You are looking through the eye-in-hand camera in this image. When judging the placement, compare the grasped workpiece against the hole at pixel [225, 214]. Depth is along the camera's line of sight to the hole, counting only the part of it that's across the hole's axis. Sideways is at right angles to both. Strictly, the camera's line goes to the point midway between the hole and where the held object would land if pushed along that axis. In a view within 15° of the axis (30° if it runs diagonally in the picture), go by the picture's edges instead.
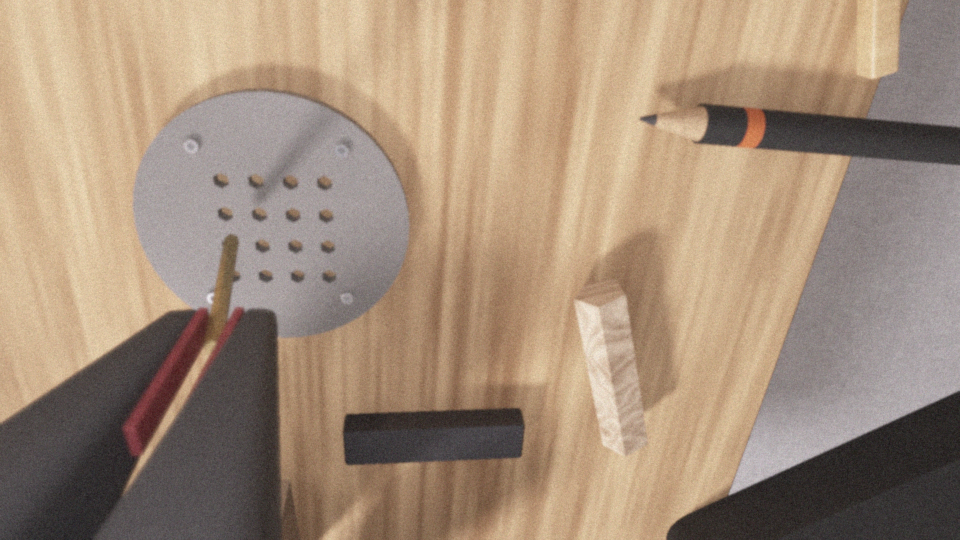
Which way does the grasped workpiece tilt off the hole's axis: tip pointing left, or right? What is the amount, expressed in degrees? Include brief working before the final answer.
Tip at (231, 239)
50 mm back along its center line: (214, 340)
If it were straight, that would be at (173, 341)
The difference has a component of 35.1 px right
At about 5.1 px/mm, that's 35.1 / 5.1 = 6.9 mm
Its tail end leans asin(6.9 / 50) = 8° that way, so its tip points left
So: Left, 8°
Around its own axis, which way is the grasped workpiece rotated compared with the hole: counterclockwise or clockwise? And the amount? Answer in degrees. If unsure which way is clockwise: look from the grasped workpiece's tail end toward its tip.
Counterclockwise, 2°
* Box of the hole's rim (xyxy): [217, 206, 233, 221]
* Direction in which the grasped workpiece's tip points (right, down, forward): [-0.26, -0.46, 0.85]
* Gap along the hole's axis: 7.3 mm
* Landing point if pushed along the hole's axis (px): (238, 228)
